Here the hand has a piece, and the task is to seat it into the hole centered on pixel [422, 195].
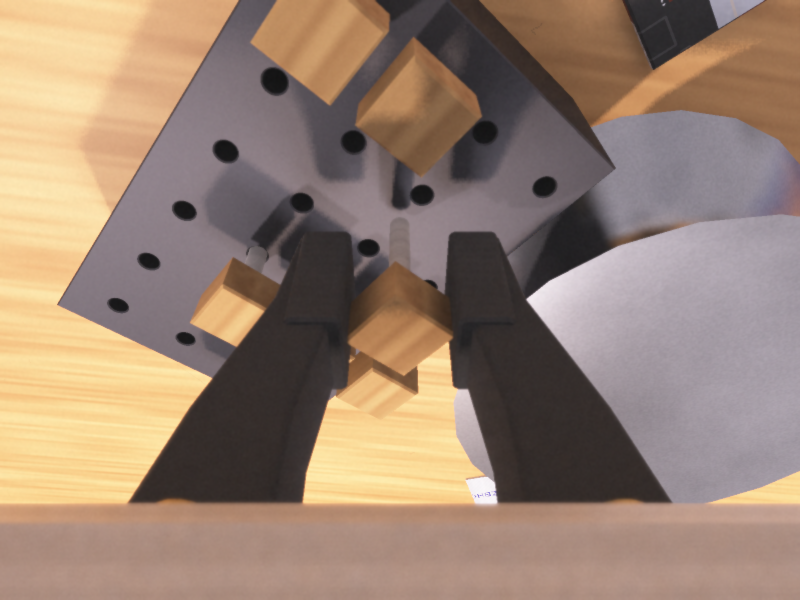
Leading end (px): (399, 225)
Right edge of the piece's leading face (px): (409, 225)
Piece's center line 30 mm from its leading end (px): (399, 326)
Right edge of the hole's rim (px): (432, 195)
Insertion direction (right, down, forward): [0.00, -0.66, 0.75]
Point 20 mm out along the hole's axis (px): (425, 252)
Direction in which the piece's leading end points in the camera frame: [0.00, -0.66, 0.75]
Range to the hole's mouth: 11.6 cm
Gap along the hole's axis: 4 mm
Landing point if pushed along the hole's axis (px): (399, 214)
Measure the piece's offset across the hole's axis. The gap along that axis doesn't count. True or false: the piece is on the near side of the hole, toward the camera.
False
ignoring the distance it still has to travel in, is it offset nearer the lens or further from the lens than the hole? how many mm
further from the lens, 4 mm
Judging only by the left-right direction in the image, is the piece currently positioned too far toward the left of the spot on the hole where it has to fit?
Yes
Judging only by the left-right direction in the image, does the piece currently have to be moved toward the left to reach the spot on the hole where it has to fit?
No
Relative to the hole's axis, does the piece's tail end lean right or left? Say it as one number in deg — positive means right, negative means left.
0
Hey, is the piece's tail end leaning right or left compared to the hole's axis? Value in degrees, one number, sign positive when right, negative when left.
0
